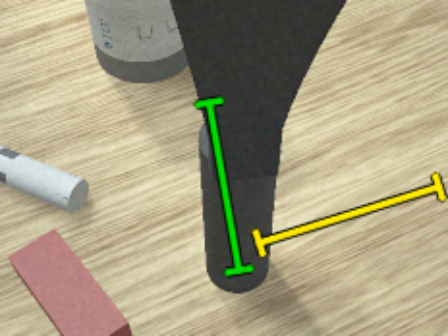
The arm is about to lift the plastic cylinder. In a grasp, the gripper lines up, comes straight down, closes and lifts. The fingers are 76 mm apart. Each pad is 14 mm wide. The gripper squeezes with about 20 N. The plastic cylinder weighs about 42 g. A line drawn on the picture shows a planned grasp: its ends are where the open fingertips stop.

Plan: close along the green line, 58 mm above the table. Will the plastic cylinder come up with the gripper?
Yes.
